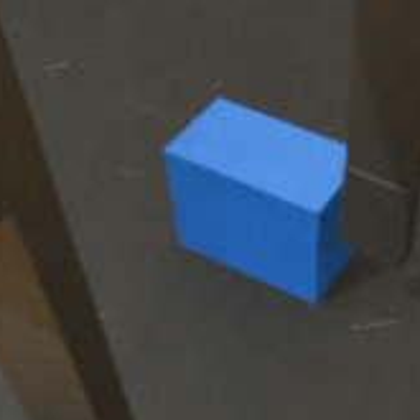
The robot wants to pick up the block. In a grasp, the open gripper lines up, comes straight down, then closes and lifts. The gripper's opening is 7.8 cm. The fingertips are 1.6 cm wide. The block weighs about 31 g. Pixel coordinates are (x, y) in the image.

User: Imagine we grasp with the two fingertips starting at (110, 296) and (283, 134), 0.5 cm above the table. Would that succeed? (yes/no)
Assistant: yes
